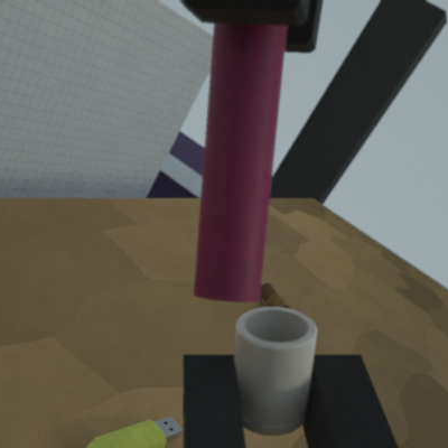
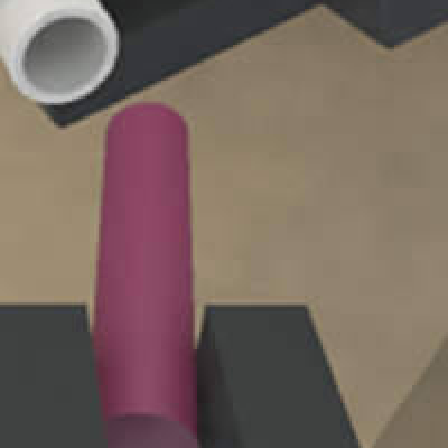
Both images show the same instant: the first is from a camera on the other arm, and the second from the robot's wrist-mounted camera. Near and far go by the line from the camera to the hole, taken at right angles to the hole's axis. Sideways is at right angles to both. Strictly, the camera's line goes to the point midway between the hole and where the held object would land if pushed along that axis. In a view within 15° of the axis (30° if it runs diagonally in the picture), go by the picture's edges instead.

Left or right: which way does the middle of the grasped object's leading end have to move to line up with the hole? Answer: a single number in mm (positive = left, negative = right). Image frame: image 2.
+4
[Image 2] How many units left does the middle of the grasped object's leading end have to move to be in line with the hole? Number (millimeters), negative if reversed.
+4
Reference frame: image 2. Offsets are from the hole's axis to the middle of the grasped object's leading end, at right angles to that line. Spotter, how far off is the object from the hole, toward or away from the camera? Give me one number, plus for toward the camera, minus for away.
-13 mm
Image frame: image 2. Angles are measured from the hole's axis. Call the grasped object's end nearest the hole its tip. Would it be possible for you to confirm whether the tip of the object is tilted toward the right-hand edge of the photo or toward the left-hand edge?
It is tilted toward the right-hand edge.
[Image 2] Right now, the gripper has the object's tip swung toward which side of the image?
Right
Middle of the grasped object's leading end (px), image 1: (226, 297)
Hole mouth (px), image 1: (276, 325)
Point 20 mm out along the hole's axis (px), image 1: (284, 234)
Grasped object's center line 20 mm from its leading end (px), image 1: (236, 186)
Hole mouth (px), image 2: (65, 56)
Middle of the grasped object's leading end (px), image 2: (146, 136)
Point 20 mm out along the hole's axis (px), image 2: (109, 131)
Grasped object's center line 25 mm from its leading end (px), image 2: (144, 248)
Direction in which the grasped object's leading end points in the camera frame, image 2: [0.13, -0.67, 0.73]
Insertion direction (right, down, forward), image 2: [-0.23, -0.65, 0.73]
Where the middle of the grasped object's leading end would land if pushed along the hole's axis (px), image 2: (122, 98)
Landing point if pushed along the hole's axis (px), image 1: (224, 344)
